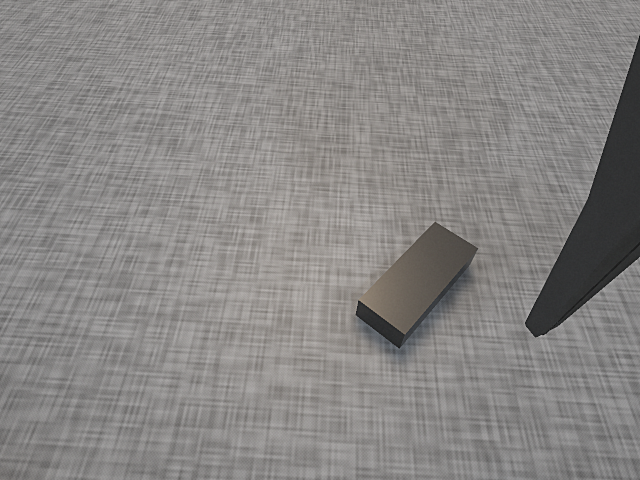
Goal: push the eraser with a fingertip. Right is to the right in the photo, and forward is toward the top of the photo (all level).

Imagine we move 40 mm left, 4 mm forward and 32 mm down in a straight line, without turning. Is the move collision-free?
Yes.
